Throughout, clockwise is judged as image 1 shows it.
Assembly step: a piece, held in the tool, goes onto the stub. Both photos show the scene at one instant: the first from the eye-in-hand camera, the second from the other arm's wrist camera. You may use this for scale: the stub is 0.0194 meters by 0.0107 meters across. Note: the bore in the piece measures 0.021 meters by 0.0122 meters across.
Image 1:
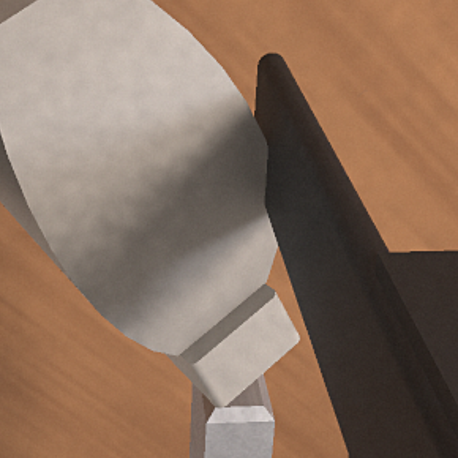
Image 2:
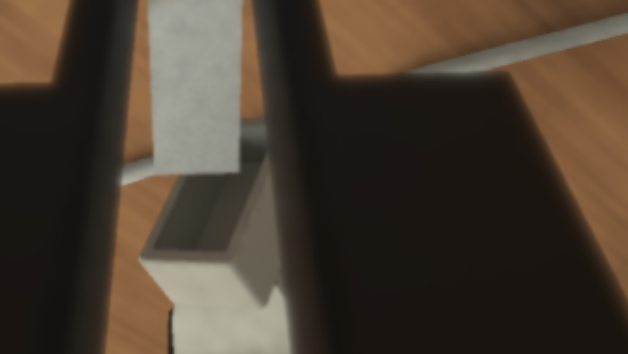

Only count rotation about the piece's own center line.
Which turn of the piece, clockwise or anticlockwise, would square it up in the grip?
Clockwise
